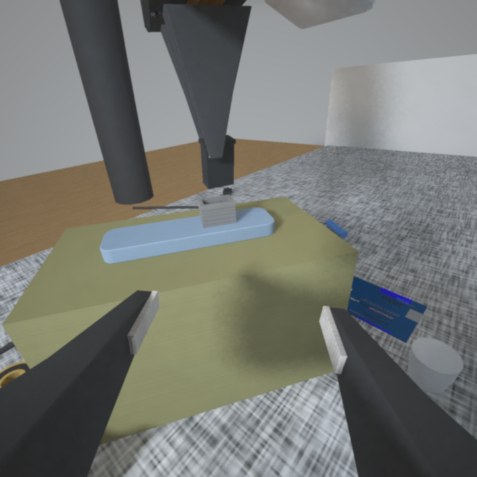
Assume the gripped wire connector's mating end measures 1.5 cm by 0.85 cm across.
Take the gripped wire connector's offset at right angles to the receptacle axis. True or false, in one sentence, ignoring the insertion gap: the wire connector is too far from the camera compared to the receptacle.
False, it is not too far from the camera.

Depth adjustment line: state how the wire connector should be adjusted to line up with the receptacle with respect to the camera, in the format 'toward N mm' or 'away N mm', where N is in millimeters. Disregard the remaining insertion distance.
away 4 mm

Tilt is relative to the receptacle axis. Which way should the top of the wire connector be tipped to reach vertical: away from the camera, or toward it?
away

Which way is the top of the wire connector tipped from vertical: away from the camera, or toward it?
toward

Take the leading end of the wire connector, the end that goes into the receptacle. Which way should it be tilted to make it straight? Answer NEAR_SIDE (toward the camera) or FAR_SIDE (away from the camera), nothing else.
NEAR_SIDE

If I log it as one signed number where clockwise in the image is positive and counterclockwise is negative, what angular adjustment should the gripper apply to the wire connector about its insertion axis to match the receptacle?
10.5°

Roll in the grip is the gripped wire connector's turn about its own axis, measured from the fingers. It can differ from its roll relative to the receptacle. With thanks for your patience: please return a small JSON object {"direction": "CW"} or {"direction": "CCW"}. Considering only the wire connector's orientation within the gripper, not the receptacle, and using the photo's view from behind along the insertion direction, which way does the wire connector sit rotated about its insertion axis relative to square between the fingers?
{"direction": "CCW"}

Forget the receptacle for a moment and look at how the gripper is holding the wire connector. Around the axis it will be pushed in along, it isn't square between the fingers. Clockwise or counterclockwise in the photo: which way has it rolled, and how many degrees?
counterclockwise, 10.6 degrees

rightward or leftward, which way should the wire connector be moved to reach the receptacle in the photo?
leftward

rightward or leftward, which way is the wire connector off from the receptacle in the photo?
rightward
